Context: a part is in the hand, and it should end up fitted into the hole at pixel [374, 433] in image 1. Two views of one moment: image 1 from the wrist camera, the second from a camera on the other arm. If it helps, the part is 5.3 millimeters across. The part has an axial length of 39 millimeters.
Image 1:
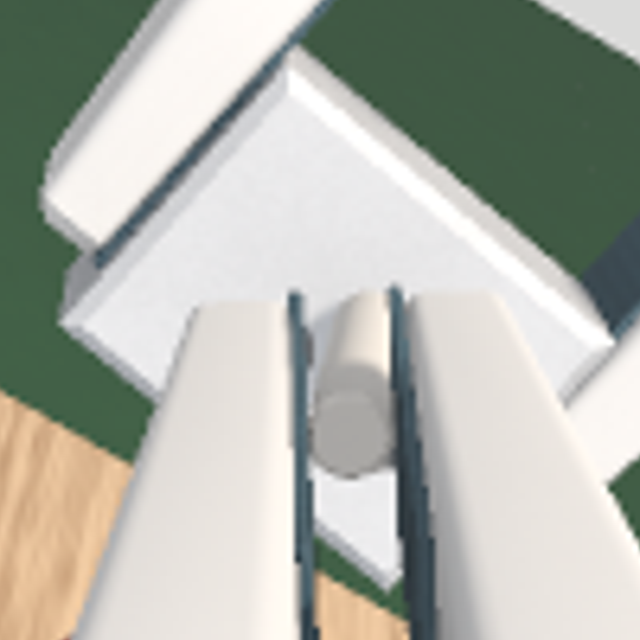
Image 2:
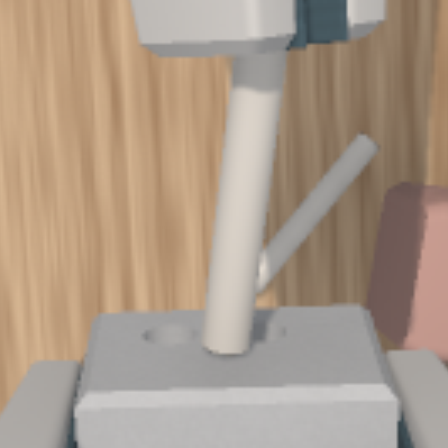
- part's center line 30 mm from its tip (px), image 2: [258, 74]
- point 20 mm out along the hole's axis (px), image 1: [394, 524]
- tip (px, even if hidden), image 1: [369, 325]
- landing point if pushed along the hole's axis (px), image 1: [368, 322]

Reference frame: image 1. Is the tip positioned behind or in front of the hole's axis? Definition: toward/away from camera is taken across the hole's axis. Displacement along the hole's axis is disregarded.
in front

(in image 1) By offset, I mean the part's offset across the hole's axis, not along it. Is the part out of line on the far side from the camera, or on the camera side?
On the camera side, 8.5 mm.
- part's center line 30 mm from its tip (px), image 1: [354, 405]
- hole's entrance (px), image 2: [170, 334]
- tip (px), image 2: [224, 348]

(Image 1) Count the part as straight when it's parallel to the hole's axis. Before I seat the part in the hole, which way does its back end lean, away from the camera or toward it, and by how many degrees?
Toward the camera, by 6.9 degrees.
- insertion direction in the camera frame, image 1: [-0.01, -0.22, 0.97]
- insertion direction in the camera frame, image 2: [0.04, 0.95, 0.32]
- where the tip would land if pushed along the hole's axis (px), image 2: [224, 353]
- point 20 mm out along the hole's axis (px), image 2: [162, 161]

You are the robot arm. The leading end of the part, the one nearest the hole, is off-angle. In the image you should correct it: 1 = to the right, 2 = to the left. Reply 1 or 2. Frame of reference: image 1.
2

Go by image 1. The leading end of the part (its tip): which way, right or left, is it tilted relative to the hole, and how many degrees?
Right, 4.3°
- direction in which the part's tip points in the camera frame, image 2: [-0.10, 0.94, 0.33]
